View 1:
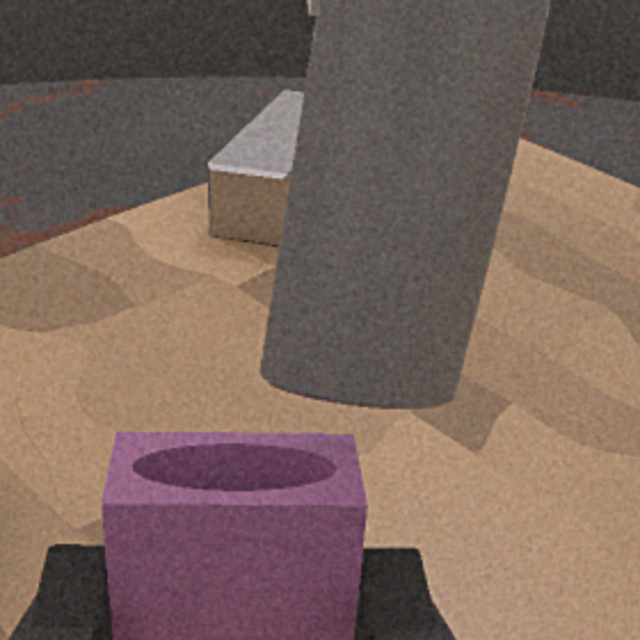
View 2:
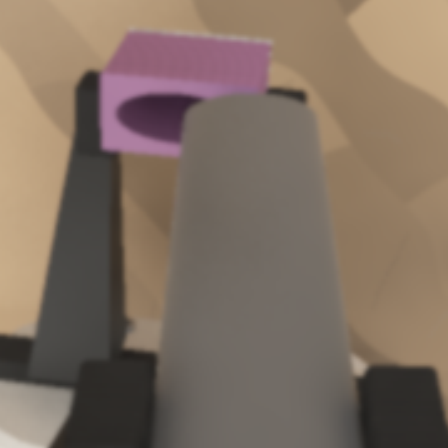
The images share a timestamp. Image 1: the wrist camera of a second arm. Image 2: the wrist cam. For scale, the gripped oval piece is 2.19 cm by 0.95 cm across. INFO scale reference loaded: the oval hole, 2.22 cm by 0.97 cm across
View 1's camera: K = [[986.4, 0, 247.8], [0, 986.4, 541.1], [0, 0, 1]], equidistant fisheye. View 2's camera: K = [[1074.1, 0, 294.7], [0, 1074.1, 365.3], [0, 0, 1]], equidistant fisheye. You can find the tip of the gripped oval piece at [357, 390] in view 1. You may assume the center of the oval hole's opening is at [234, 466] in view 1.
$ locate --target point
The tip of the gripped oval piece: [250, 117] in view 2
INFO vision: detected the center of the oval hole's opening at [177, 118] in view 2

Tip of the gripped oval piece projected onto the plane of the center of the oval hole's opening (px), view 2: [255, 100]

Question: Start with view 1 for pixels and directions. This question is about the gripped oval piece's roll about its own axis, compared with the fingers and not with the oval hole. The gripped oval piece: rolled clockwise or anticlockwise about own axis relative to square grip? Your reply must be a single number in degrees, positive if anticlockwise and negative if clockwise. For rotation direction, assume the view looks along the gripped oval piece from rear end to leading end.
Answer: 0.0
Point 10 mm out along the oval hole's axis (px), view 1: [235, 383]
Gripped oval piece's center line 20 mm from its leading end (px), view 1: [394, 216]
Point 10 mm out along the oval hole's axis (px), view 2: [167, 143]

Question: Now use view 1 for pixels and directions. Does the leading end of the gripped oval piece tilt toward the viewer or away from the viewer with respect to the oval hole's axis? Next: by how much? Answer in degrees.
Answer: Toward, 1.1°
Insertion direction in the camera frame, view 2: [0.08, -0.61, 0.79]
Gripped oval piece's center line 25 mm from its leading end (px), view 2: [252, 188]

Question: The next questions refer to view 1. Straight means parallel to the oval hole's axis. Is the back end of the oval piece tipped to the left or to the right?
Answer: right

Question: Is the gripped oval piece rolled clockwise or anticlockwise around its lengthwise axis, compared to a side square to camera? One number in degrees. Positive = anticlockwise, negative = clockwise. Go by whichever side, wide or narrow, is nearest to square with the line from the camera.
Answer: 14.1

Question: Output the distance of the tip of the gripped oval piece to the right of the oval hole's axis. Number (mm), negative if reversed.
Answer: 13
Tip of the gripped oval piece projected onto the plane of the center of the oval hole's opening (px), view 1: [353, 444]

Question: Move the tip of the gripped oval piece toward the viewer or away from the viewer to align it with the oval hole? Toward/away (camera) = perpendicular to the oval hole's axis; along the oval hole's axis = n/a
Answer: Toward

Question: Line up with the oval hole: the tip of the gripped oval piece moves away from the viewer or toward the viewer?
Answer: Toward

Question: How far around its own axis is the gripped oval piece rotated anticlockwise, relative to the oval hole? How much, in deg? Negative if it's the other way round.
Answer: 2.9

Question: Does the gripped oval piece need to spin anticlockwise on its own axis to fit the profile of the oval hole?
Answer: No
